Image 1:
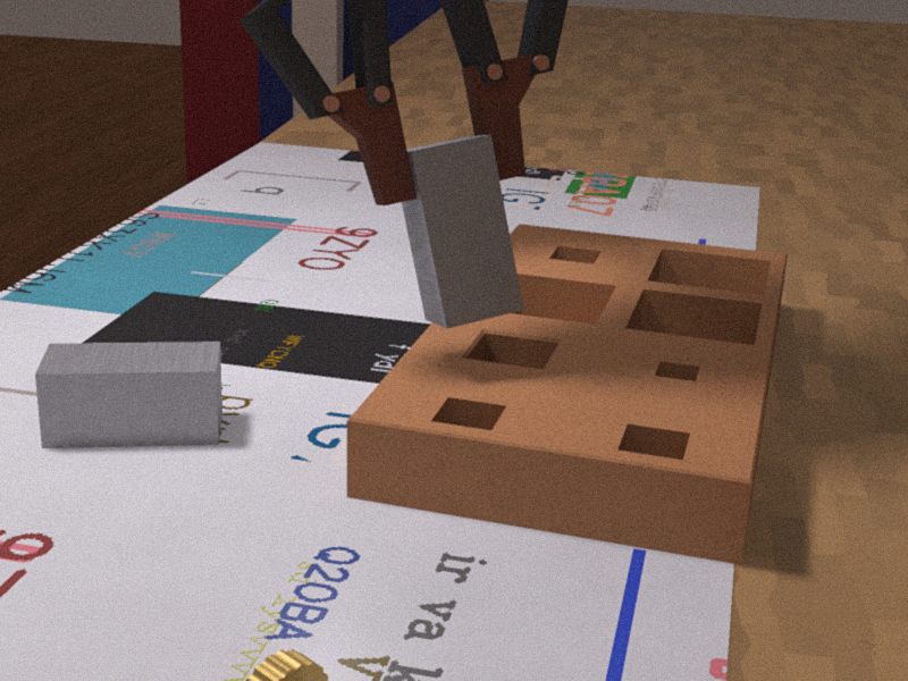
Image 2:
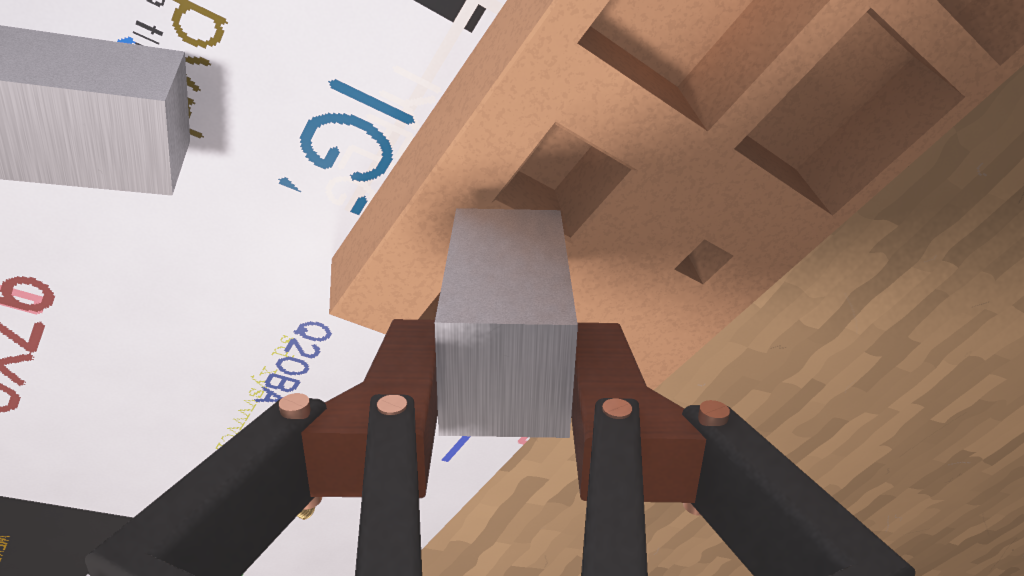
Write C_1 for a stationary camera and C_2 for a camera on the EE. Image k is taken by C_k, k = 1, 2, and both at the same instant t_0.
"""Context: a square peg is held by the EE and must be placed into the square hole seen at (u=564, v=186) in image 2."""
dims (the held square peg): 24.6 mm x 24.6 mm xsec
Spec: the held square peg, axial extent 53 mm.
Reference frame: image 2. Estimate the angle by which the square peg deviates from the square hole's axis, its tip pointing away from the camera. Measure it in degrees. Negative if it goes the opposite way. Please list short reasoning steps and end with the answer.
Tip at [507, 256]
50 mm back along its center line: [505, 372]
If it were straight, that would be at [545, 420]
The difference has a component of 47.2 px closer to the camera
At about 3.34 px/mm, that's 47.2 / 3.34 = 14.1 mm
Its tail end leans asin(14.1 / 50) = 16° that way, so its tip points farther from the camera
Answer: 16
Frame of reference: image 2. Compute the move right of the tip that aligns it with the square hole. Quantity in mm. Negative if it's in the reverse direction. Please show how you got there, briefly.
Tip at [507, 256], square hole at [564, 186]
Gap along the axis ≈ 15.9 mm
Pushed straight in, it lands at [498, 217]
Its miss has a component of 71.9 px left
Scale that way ≈ 3.89 px/mm
Offset = 71.9 / 3.89 = 18.5 mm
Answer: 18.5
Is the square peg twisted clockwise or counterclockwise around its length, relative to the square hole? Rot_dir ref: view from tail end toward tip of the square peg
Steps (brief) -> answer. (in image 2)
Across its tip, its midline runs from [457, 255] to [557, 257]
Matched to the square hole, that would run from [465, 229] to [548, 281]
So it's rolled about 34° counterclockwise
Answer: Counterclockwise
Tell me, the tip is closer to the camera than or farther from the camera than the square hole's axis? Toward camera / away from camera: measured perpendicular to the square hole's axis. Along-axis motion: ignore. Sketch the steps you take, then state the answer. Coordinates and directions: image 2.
Image 2: tip at [507, 256], square hole at [564, 186]
Image 1: tip at [473, 315], square hole at [512, 348]
Let g be the gap along the axis, d the offset away from image 2's camera, and s the offset to the right in image 2
s ≈ -18.5 mm
In image 2 it looks 11.0 mm out along the axis: 0.6 g + 0.8 d + 0.07 s = 11.0
In image 1 it looks 9.6 mm out along the axis: 0.93 g - 0.29 d + 0.23 s = 9.6
Solving: g = 16.0 mm, d = 3.4 mm
Answer: Farther
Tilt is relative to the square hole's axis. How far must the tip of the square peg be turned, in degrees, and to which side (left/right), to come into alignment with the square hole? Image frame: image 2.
5 degrees, left
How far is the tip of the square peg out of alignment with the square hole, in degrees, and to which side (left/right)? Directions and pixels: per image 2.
5 degrees, right
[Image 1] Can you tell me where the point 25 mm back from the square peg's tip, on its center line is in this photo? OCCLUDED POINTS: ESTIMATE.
[458, 235]
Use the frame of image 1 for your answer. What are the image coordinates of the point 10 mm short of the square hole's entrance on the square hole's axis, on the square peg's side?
[514, 319]
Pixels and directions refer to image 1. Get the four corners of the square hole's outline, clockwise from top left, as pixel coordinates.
[484, 330], [559, 340], [542, 368], [464, 357]
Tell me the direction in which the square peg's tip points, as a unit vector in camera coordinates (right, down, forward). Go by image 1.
[0.19, 0.96, 0.18]
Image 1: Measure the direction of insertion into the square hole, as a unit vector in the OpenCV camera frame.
[-0.03, 0.93, 0.37]
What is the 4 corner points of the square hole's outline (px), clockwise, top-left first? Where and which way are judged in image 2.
[556, 126], [632, 171], [571, 239], [496, 202]
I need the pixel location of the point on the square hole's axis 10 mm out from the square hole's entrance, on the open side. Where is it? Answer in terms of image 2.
[572, 209]
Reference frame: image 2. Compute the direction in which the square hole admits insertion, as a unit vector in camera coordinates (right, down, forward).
[-0.15, -0.67, 0.73]
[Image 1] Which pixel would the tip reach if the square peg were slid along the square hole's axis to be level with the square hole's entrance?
[471, 362]
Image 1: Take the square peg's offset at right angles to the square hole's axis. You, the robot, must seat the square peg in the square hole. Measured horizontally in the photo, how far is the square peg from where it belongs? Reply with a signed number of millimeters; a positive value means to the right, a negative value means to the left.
-12.8 mm
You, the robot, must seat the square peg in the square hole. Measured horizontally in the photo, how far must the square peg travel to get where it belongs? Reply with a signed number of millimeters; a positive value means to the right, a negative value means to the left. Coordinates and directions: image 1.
+12.8 mm
